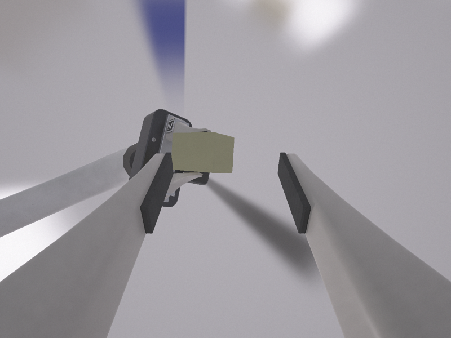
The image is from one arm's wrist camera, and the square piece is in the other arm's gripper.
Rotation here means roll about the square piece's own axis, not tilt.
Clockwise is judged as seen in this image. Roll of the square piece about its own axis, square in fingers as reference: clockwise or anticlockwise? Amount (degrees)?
Anticlockwise, 13°
